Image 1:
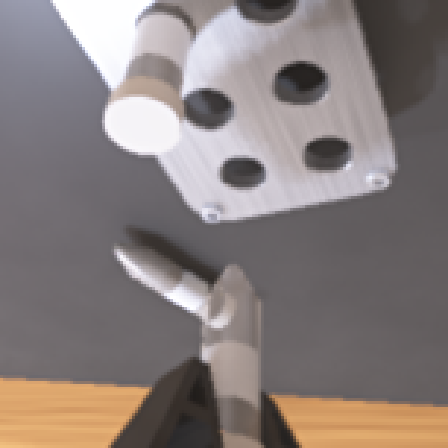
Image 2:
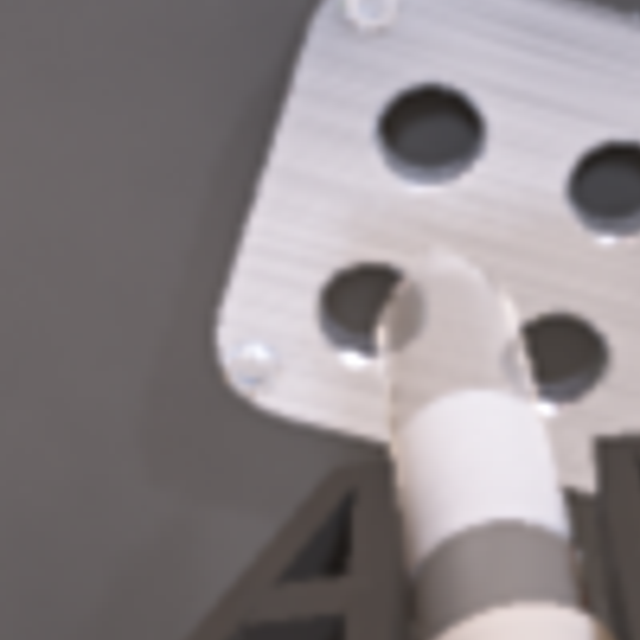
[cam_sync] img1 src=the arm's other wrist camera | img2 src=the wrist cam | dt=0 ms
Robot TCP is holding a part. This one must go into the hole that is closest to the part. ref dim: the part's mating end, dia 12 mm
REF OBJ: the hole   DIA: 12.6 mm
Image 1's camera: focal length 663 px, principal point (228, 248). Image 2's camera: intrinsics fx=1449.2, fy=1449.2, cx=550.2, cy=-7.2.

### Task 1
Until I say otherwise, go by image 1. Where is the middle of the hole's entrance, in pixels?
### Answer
(242, 174)
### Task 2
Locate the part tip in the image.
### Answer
(233, 269)
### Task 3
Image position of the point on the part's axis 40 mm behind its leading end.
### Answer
(228, 415)
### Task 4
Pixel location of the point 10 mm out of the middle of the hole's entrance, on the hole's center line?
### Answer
(240, 203)
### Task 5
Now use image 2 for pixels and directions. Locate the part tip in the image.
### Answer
(433, 258)
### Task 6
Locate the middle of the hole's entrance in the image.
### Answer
(430, 137)
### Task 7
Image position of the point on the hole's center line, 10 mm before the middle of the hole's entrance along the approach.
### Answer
(431, 171)
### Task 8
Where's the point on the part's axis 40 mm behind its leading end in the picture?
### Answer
(495, 589)
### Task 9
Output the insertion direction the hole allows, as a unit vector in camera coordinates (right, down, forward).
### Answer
[-0.09, -0.27, 0.96]
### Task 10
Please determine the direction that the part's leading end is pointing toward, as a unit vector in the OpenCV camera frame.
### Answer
[-0.18, -0.41, 0.90]
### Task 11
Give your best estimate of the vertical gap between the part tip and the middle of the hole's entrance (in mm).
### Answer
31 mm
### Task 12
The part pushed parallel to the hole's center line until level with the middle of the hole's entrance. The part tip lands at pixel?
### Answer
(430, 137)
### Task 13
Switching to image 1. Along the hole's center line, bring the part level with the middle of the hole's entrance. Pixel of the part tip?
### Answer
(242, 174)
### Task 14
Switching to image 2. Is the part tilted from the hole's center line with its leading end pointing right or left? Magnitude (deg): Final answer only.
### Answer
left, 5.2°
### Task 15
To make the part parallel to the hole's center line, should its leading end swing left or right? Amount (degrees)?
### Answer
right, 5.2°
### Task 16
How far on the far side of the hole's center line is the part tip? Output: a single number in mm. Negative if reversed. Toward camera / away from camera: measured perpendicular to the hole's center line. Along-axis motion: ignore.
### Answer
0
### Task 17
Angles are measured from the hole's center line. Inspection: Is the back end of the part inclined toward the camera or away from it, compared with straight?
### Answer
The back end is inclined 8.3° away from the camera.
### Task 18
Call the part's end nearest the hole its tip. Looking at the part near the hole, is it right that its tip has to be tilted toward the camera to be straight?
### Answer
No
